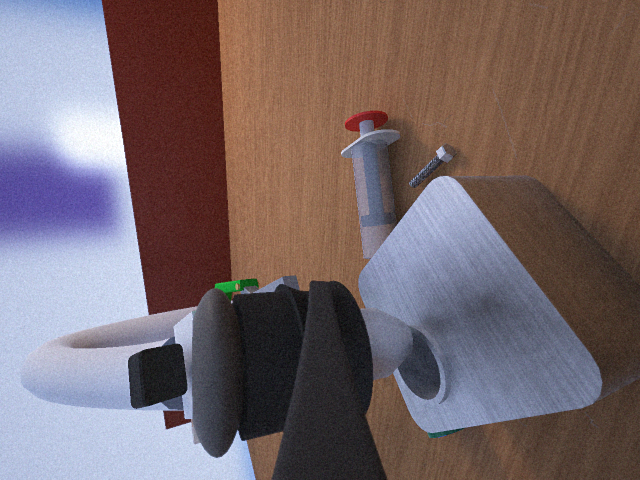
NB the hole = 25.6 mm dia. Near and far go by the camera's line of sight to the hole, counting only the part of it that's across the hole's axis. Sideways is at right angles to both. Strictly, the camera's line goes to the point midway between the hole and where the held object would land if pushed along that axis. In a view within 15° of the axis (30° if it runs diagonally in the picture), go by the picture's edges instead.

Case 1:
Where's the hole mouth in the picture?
(415, 364)
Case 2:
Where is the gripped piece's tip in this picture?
(401, 337)
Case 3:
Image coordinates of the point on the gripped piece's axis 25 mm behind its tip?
(344, 346)
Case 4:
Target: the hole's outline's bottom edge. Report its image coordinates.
(428, 399)
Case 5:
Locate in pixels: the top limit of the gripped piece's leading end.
(396, 320)
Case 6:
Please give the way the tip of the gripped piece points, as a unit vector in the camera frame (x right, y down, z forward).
[0.93, -0.01, 0.36]
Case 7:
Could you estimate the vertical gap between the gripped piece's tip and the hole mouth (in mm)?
4.8 mm
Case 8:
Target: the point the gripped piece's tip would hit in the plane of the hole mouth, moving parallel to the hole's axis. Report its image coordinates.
(411, 335)
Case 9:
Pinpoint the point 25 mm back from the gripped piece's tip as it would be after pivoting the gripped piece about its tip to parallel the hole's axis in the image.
(345, 352)
